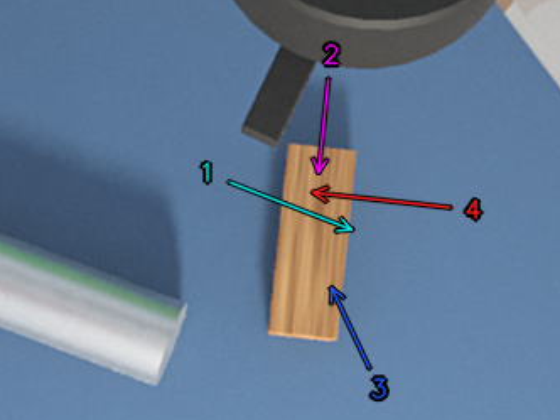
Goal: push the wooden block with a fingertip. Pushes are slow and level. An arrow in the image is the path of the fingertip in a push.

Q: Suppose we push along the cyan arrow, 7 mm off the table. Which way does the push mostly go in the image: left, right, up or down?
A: right

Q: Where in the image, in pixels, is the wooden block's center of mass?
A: (311, 243)

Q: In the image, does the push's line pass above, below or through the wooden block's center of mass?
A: Above it

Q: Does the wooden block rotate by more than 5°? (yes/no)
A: yes
